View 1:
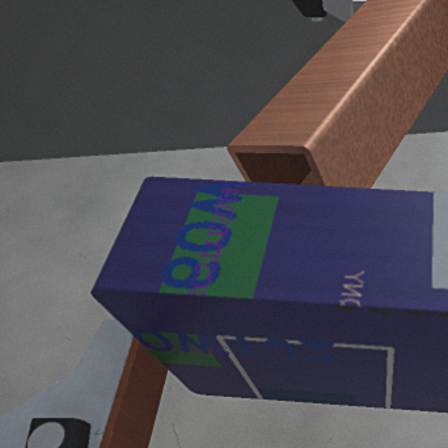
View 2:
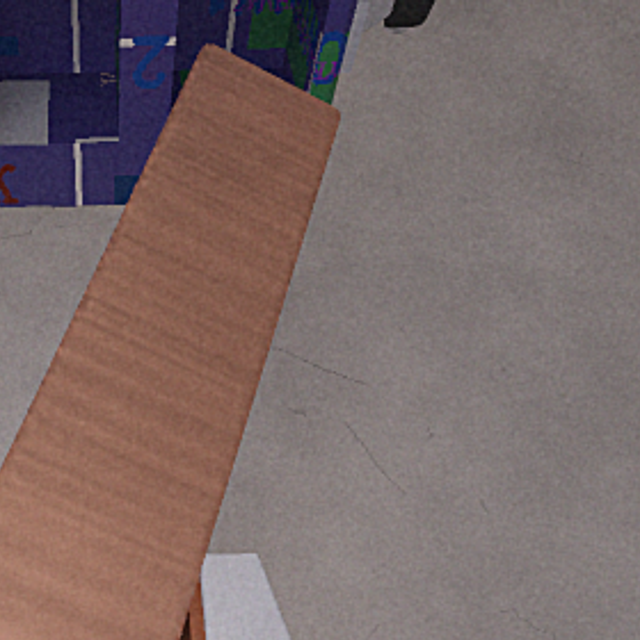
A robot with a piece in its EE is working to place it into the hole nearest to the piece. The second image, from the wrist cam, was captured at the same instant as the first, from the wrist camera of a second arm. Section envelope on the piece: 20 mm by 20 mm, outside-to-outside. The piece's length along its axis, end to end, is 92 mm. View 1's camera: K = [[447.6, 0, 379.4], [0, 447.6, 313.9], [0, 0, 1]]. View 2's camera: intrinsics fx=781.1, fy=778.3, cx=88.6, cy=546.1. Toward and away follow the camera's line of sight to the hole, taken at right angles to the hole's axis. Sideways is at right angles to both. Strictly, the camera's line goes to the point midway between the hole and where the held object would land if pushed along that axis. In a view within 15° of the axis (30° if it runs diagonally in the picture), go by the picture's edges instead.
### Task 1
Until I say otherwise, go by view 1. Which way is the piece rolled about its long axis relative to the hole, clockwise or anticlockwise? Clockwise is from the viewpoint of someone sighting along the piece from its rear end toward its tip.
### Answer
clockwise

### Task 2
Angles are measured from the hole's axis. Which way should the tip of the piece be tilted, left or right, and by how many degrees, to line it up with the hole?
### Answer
Right, 19 degrees

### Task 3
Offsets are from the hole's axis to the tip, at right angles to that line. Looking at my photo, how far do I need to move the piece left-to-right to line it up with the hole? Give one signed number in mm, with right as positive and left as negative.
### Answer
-2.1 mm

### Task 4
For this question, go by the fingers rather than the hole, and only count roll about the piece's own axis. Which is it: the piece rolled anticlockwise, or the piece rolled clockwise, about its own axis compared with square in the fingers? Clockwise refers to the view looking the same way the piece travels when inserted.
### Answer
clockwise

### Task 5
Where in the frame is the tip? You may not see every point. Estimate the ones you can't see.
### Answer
(287, 190)

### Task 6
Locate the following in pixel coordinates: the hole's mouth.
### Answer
(261, 243)

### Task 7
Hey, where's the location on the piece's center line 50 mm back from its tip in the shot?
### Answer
(387, 62)

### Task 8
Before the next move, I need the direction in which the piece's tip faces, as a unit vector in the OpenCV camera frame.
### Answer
[-0.41, 0.78, -0.48]

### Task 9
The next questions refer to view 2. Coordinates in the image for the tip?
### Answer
(241, 142)

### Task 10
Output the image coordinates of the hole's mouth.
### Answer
(243, 72)

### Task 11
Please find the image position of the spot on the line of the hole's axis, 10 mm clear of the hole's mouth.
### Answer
(251, 112)

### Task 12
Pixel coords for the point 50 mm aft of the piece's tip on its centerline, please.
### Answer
(131, 418)

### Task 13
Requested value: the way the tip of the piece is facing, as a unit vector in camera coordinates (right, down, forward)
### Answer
[0.32, -0.83, 0.45]

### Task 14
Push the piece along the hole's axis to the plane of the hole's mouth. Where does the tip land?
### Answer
(230, 82)

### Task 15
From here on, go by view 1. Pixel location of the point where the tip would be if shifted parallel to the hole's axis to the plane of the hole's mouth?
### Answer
(272, 249)

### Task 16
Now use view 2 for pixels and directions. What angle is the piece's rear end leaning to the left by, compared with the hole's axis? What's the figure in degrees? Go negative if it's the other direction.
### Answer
+19

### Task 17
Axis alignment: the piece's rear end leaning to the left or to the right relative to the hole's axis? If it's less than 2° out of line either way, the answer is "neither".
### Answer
left
